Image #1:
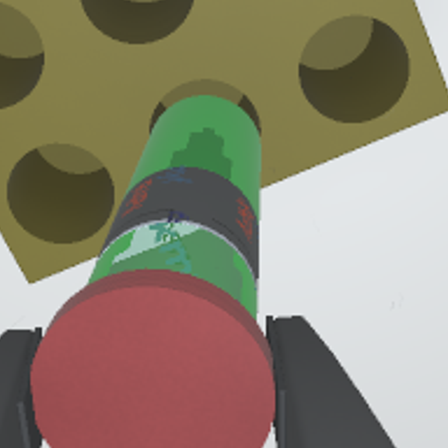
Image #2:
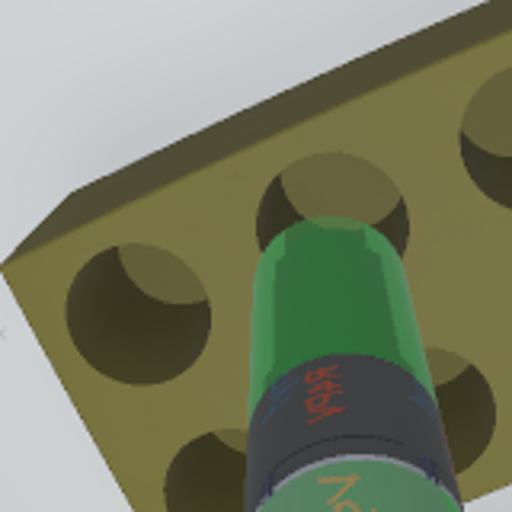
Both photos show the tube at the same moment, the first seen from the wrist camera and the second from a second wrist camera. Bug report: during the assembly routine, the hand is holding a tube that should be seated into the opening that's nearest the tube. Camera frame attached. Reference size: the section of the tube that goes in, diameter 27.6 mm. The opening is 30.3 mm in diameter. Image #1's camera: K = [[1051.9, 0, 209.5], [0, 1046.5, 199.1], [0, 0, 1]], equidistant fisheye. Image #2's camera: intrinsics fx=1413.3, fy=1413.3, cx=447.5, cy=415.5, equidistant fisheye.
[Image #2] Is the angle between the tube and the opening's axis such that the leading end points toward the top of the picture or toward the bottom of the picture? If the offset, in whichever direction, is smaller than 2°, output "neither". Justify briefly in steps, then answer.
Leading end at (329, 286)
50 mm back along its center line: (341, 404)
If it were straight, that would be at (312, 383)
The difference has a component of 22.2 px toward the bottom of the picture
At about 6.34 px/mm, that's 22.2 / 6.34 = 3.5 mm
Its back end leans asin(3.5 / 50) = 4° that way, so its leading end points toward the top of the picture
=> Up

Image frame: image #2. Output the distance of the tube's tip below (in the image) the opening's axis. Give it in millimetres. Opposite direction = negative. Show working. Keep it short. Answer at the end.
Leading end at (329, 286), opening at (332, 227)
Gap along the axis ≈ 26.1 mm
Pushed straight in, it lands at (336, 249)
Its miss has a component of 22.1 px toward the bottom of the picture
Scale that way ≈ 4.89 px/mm
Offset = 22.1 / 4.89 = 4.5 mm
=> 4.5

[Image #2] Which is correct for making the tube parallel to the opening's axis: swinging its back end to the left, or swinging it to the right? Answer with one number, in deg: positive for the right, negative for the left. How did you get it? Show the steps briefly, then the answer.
Leading end at (329, 286)
50 mm back along its center line: (341, 404)
If it were straight, that would be at (312, 383)
The difference has a component of 27.9 px to the right
At about 6.76 px/mm, that's 27.9 / 6.76 = 4.1 mm
Its back end leans asin(4.1 / 50) = 5° that way, so its leading end points to the left
=> -5
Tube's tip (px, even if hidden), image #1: (205, 148)
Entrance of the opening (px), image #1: (205, 132)
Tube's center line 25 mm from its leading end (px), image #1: (198, 178)
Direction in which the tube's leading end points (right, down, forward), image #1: [0.05, -0.31, 0.95]
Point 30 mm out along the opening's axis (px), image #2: (324, 268)
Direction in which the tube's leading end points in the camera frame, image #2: [-0.11, -0.43, 0.89]
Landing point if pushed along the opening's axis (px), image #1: (202, 117)
